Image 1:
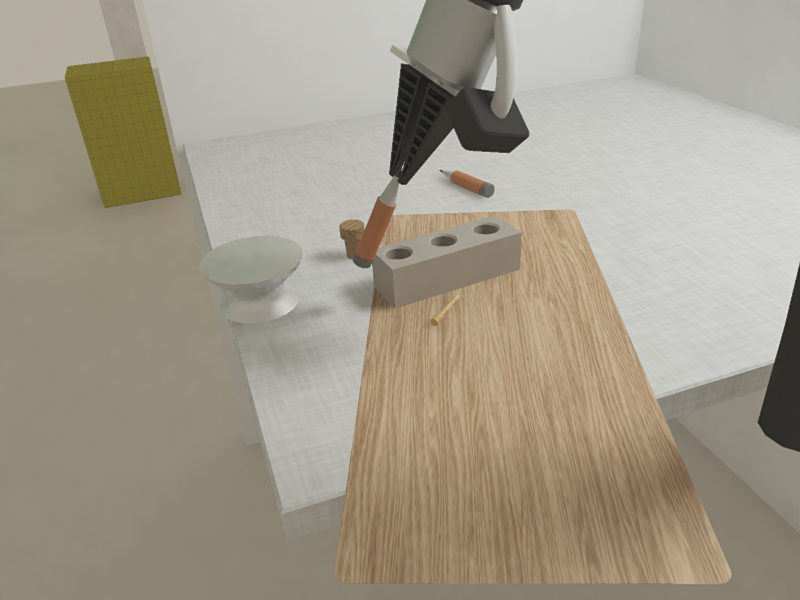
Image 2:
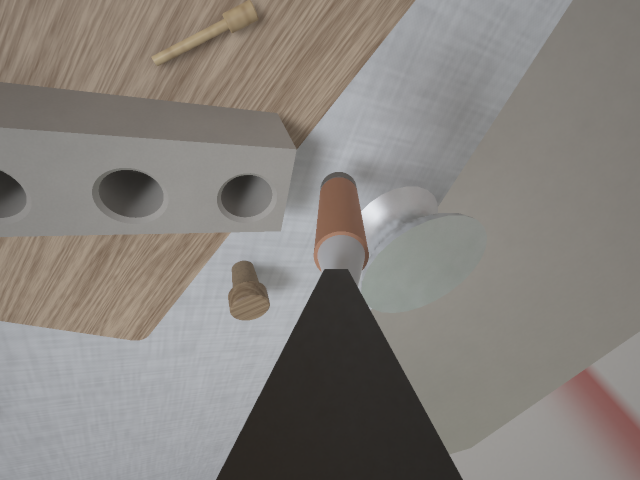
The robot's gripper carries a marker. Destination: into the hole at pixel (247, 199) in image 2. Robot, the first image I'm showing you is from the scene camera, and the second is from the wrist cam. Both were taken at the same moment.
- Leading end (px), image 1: (361, 263)
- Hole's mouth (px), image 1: (398, 252)
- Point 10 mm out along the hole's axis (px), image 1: (397, 243)
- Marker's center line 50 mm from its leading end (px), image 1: (380, 216)
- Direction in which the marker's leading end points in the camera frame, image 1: [-0.37, 0.79, 0.49]
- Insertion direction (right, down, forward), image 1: [0.05, 0.85, 0.53]
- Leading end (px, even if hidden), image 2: (338, 188)
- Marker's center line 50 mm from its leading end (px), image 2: (340, 234)
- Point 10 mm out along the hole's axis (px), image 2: (251, 211)
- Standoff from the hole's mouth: 5.5 mm
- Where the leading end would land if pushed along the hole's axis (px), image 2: (334, 182)
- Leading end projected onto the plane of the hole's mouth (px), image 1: (361, 268)
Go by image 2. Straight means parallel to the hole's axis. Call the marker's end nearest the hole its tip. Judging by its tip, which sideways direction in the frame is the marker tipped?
Right
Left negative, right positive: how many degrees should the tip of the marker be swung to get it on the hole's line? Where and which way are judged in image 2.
-13°
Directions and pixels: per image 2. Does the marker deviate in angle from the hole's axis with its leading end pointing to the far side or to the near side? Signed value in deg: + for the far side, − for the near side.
21
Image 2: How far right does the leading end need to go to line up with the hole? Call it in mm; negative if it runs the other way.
-42.3
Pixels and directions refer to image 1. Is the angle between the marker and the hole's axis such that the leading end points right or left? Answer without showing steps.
Left
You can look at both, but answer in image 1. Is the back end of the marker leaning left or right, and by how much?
Right, 24°
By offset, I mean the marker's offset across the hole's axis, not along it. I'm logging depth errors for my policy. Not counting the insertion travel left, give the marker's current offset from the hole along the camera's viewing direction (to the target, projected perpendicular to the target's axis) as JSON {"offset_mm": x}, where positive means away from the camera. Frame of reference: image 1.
{"offset_mm": -26.6}
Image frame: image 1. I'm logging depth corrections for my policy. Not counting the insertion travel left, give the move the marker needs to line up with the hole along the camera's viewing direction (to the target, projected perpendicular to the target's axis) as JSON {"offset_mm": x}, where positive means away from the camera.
{"offset_mm": 26.6}
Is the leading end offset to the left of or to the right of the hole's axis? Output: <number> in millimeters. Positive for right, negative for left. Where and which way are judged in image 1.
-34.8
